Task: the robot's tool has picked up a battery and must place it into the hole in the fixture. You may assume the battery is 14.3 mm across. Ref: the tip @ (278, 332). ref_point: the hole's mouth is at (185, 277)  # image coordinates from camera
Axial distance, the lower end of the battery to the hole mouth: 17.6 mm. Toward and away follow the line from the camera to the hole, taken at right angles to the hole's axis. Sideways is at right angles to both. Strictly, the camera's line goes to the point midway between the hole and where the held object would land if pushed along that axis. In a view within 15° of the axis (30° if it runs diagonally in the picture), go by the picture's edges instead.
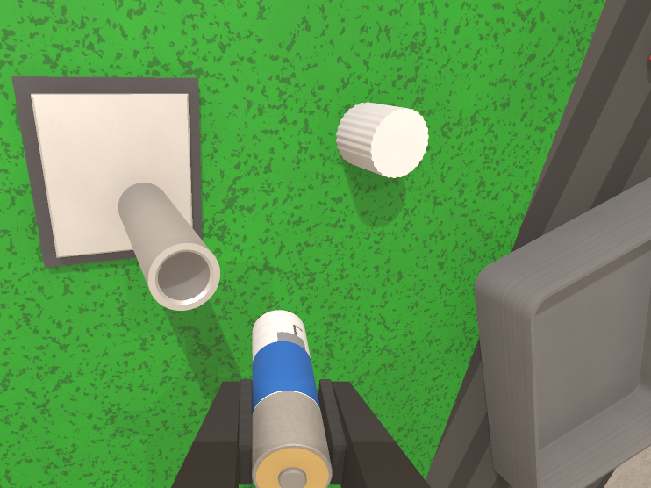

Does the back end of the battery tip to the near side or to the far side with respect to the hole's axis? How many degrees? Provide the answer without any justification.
Near side, 11°
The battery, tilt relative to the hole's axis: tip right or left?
Right
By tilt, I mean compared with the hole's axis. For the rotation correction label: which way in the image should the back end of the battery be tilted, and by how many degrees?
Right, 17°
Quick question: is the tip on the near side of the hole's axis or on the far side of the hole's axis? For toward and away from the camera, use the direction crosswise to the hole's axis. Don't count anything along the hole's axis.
Far side
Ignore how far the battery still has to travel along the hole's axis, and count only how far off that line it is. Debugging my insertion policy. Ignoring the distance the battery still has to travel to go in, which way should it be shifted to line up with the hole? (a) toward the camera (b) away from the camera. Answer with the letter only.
a
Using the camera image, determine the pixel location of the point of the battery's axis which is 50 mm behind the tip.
(292, 476)
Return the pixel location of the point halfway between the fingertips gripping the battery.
(285, 395)
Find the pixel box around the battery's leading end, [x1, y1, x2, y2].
[252, 309, 305, 355]
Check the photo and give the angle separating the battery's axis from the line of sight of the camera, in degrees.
31°
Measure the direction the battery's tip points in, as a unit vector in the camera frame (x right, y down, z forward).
[0.00, -0.42, 0.91]
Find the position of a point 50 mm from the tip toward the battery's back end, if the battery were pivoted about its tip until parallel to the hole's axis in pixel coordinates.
(384, 464)
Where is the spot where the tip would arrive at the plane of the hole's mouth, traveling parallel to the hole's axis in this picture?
(255, 304)
